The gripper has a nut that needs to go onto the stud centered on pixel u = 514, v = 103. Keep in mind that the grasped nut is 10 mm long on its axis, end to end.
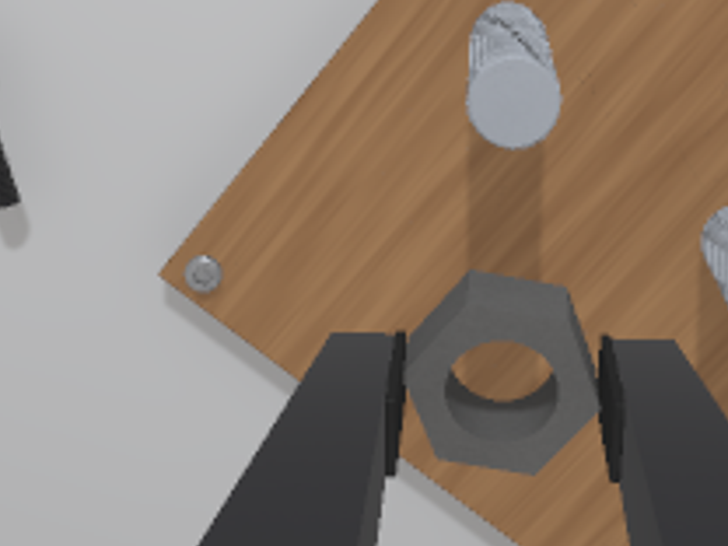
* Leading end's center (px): (502, 352)
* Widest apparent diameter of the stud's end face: 93 px
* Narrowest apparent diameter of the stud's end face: 92 px
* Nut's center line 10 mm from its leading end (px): (501, 391)
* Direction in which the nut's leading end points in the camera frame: [0.01, -0.44, 0.90]
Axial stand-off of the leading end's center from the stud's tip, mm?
Unclear when looking along the axis: roughly 16 to 35 mm. A side view would help.
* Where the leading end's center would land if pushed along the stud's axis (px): (500, 291)
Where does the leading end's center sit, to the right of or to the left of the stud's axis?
Left
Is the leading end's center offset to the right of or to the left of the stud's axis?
Left
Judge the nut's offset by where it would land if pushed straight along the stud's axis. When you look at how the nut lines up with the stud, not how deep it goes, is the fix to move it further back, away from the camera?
No
